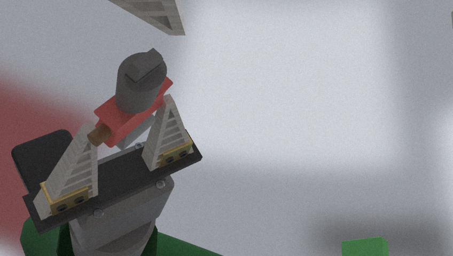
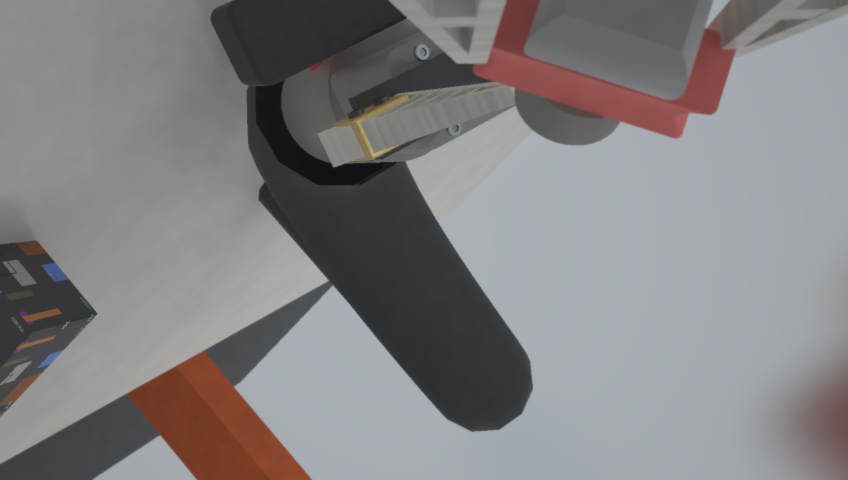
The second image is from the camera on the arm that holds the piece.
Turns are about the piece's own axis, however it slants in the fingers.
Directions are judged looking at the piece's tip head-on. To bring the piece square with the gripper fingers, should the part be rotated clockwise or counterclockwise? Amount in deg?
20° clockwise
